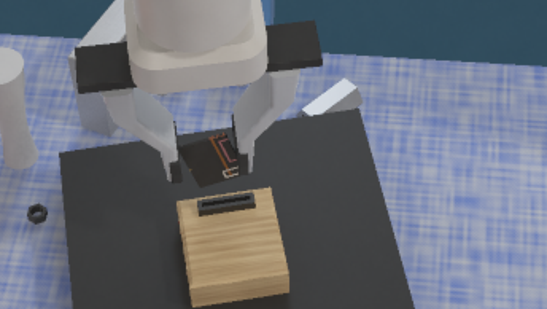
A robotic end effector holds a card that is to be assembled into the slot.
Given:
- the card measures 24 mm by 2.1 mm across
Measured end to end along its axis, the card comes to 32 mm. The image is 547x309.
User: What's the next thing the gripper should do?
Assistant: Tilt the card's back end 15 degrees right, pivoting on its lower end. Twist it 2 degrees counterclockwise, as seen from its back end. Shift the card 1 mm right and 2 mm towards the camera. Then slide it straight in.
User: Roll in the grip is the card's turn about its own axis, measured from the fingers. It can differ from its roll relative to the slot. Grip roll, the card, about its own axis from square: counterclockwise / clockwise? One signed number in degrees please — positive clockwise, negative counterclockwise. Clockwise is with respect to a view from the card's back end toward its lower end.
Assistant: 0
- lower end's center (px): (222, 180)
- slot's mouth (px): (226, 201)
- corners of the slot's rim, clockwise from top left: (201, 202), (250, 195), (250, 199), (202, 206)
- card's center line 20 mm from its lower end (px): (209, 155)
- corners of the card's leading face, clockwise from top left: (199, 185), (245, 171), (246, 174), (200, 188)
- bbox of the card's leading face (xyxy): [199, 171, 246, 188]
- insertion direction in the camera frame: [0.05, 0.64, 0.77]
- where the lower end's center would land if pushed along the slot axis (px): (224, 198)
